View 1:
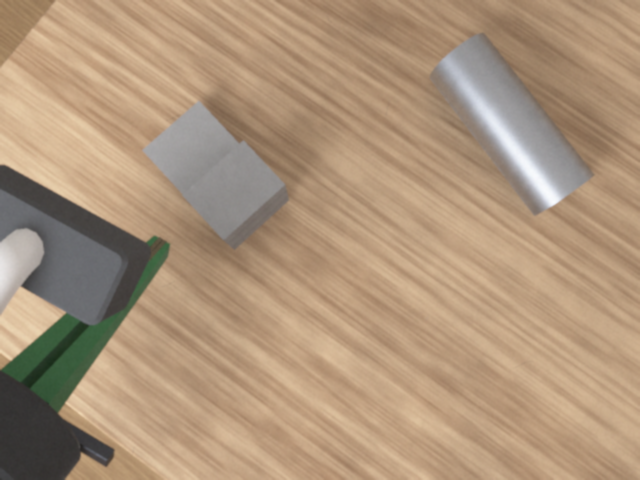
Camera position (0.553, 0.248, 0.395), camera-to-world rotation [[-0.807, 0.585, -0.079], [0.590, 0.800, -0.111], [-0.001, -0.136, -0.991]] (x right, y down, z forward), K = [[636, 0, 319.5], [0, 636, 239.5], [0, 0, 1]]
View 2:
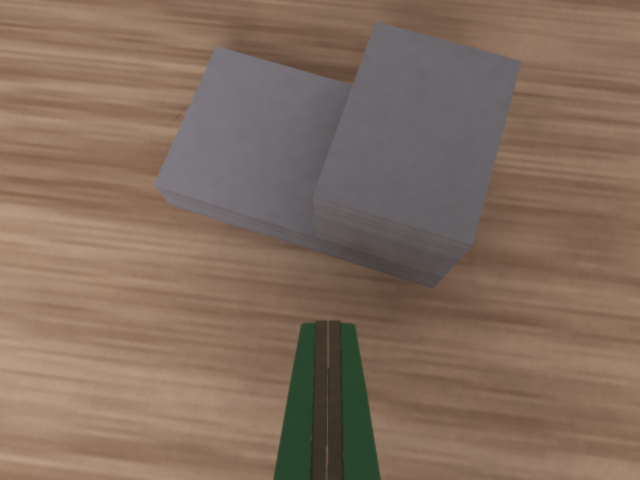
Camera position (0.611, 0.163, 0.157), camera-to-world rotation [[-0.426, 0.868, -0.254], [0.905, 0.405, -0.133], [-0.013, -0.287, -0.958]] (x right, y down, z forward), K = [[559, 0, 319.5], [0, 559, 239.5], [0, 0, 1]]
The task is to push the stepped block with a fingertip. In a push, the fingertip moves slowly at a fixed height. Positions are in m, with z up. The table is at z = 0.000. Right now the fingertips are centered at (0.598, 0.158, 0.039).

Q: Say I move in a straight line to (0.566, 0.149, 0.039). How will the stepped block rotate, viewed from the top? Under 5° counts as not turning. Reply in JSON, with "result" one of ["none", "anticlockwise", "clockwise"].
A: {"result": "none"}

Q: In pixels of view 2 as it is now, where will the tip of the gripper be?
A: (352, 193)

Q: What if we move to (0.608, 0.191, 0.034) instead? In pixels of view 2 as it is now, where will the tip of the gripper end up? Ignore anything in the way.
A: (452, 452)

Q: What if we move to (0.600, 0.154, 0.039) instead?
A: (311, 337)

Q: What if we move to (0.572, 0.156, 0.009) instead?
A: (361, 260)

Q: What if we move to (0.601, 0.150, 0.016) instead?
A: (294, 346)

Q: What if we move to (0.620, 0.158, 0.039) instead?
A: (280, 439)

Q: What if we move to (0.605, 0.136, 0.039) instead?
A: (220, 321)

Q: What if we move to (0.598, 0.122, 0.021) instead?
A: (199, 285)

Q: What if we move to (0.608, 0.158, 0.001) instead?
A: (312, 387)
